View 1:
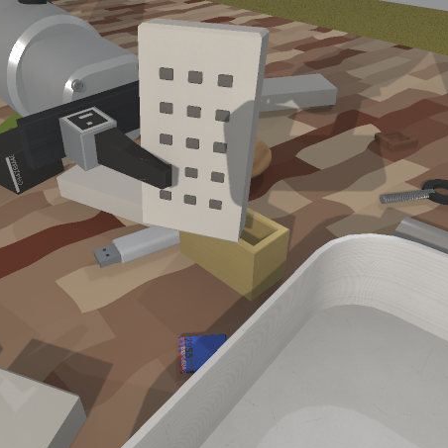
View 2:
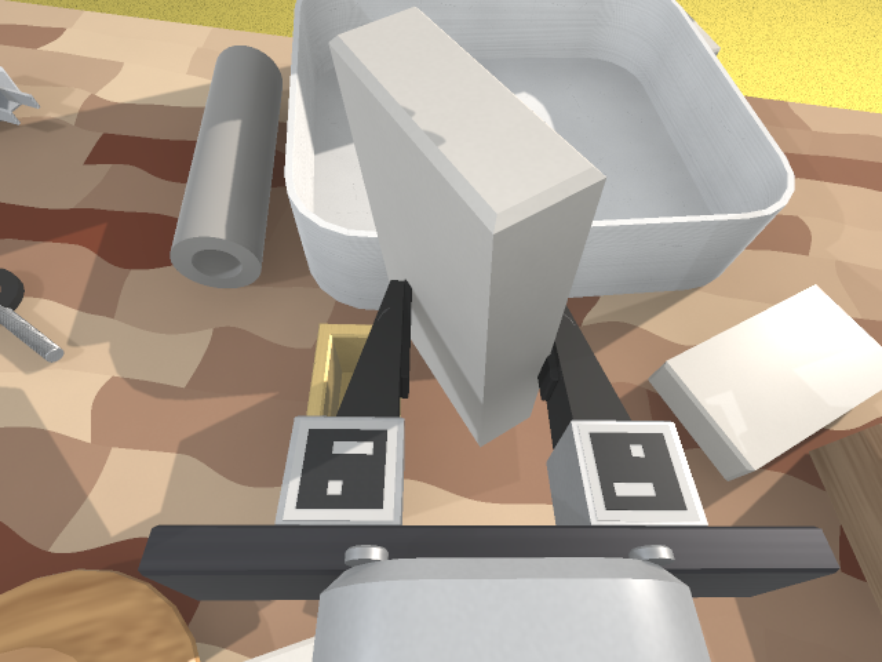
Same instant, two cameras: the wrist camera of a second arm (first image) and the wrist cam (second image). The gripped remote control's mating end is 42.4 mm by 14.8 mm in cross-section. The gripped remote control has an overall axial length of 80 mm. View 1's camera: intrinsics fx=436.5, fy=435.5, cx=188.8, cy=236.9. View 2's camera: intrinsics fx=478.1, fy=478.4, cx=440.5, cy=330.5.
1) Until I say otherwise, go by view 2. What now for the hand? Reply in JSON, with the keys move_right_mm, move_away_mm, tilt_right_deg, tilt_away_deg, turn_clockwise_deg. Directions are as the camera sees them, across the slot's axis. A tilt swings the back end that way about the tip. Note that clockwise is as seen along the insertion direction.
{"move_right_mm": -29.9, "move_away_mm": -4.2, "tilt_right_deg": 7, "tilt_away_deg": 0, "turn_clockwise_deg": 30}
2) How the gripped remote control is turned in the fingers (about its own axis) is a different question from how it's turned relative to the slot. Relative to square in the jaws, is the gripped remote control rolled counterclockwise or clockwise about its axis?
counterclockwise
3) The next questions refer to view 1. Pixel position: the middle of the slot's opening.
[231, 217]
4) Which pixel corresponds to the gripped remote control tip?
[194, 225]
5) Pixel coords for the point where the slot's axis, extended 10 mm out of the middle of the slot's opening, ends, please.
[231, 200]
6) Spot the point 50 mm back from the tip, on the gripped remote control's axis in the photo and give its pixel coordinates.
[199, 113]
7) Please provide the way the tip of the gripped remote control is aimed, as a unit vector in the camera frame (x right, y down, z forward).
[-0.04, 0.83, 0.55]
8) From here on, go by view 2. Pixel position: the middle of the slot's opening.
[353, 403]
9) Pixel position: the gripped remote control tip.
[460, 368]
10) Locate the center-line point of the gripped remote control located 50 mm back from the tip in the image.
[455, 249]
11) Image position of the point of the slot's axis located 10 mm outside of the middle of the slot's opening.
[349, 390]
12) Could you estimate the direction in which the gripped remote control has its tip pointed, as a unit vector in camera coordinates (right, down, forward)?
[0.05, 0.49, 0.87]
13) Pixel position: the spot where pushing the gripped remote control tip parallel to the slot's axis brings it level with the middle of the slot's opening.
[456, 388]
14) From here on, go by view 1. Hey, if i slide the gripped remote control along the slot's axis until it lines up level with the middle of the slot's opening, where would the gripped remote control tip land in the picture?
[195, 249]
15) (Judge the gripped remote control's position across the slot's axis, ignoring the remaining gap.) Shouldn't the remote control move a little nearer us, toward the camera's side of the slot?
No
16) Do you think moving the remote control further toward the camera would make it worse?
Yes
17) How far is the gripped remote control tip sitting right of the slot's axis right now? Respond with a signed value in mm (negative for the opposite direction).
-17.4
